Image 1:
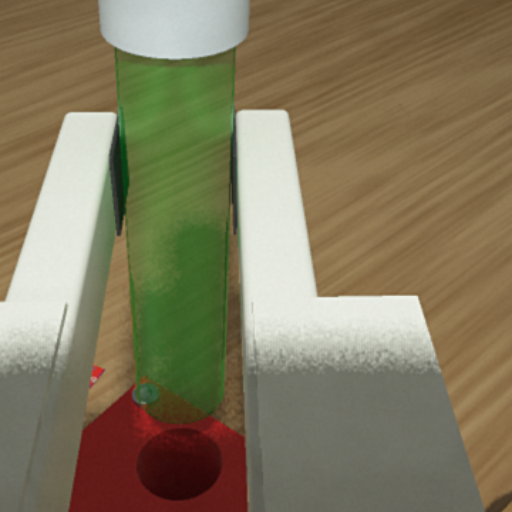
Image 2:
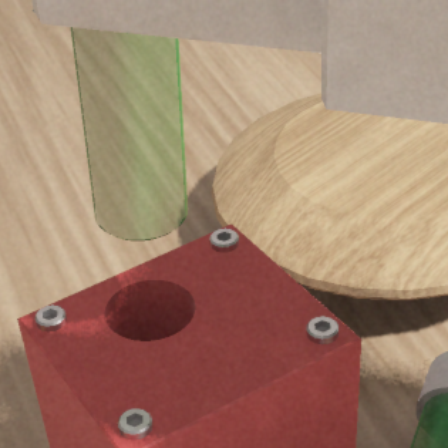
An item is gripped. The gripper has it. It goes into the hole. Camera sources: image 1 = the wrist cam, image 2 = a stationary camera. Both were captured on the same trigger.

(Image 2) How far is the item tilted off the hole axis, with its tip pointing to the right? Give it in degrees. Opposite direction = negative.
-2
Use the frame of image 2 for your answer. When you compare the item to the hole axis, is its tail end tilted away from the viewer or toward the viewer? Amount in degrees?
Away, 1 deg
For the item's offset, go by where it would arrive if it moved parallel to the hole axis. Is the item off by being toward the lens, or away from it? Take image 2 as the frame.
Away from the lens, 1 mm.
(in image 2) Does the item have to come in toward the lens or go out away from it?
in
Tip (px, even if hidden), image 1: (180, 391)
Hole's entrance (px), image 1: (179, 462)
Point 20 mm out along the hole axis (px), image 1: (175, 401)
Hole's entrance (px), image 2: (149, 309)
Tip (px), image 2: (141, 215)
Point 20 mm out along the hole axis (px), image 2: (139, 233)
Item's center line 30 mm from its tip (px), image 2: (128, 74)
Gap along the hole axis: 24 mm
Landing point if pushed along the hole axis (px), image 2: (153, 306)
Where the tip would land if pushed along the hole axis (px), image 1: (184, 464)
